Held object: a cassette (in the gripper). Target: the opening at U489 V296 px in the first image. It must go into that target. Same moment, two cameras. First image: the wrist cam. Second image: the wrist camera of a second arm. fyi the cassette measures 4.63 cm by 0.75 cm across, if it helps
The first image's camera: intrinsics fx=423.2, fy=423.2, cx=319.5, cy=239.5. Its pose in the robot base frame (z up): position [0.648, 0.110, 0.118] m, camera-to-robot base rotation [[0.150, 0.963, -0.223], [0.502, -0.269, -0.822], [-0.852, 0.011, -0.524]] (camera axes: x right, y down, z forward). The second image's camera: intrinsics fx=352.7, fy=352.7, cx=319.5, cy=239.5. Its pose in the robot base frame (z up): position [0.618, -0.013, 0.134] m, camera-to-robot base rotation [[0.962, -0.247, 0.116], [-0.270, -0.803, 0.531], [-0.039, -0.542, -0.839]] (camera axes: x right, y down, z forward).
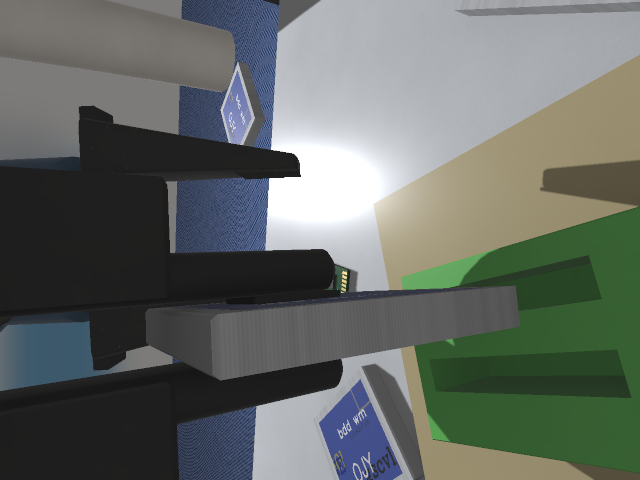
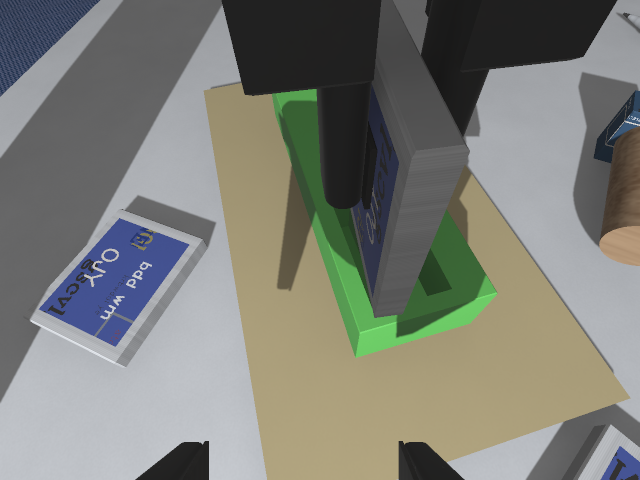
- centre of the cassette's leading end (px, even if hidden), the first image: (428, 304)
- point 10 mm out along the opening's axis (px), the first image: (460, 300)
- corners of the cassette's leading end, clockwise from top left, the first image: (367, 293), (514, 289), (518, 322), (369, 315)
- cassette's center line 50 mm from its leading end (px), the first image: (216, 329)
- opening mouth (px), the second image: (360, 244)
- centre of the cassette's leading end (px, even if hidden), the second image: (370, 242)
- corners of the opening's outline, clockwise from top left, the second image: (328, 196), (350, 190), (399, 304), (373, 311)
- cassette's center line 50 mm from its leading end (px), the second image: (390, 92)
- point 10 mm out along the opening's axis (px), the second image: (362, 227)
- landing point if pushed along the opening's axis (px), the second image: (367, 263)
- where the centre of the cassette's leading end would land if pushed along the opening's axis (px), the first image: (464, 300)
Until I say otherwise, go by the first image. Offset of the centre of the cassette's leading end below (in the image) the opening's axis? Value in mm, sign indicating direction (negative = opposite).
+0.1
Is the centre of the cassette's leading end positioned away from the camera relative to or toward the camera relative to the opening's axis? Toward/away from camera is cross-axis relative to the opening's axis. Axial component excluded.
away
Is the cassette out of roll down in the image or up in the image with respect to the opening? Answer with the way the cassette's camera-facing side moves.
down
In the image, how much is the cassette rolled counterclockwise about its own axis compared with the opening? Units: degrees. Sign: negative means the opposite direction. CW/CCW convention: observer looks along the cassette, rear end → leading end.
-8
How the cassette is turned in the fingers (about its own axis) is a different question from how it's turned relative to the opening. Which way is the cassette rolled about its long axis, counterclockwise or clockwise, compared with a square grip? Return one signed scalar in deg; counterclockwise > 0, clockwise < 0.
0
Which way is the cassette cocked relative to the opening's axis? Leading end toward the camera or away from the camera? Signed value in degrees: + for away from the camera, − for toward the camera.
0
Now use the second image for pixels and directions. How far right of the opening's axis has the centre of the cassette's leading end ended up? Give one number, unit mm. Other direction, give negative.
+3.0
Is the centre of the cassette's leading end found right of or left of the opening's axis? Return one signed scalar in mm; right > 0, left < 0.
+3.0
